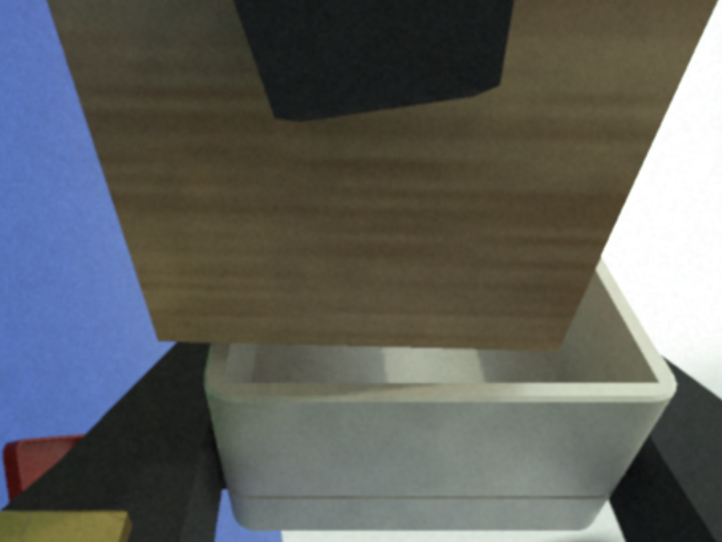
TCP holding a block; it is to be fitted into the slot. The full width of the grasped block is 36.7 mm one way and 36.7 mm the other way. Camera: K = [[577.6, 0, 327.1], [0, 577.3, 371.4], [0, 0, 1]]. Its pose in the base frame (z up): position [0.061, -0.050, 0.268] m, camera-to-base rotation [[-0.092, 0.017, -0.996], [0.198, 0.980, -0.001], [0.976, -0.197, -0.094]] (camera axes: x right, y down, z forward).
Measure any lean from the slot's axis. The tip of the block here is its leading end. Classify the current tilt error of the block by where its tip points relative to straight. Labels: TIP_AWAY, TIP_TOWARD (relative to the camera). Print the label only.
TIP_AWAY
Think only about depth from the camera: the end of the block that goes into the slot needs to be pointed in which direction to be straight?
Toward the camera
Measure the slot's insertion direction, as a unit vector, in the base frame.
[-0.69, 0.69, -0.21]
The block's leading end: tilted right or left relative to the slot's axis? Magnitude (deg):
left, 1°
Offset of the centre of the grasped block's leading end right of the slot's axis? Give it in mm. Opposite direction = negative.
-7.2
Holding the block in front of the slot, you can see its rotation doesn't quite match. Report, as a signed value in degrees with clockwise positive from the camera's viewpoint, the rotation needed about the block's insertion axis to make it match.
-2 degrees
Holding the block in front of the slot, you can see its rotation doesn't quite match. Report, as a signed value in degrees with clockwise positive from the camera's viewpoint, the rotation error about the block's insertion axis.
+2 degrees
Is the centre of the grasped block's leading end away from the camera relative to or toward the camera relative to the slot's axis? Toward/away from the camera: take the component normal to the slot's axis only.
toward
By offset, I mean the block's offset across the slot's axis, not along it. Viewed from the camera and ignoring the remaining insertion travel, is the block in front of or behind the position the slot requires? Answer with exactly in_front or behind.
in_front
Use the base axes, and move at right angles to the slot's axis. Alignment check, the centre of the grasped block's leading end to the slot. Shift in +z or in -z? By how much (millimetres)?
+z, 7.2 mm
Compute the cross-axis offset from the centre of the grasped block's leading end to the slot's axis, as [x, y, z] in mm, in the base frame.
[-0.9, 1.3, 7.2]
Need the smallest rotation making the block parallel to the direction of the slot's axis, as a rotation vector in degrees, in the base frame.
[1, -1, -5]
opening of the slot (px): (417,258)
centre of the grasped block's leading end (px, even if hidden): (356,230)
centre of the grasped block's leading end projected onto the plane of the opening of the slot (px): (355,260)
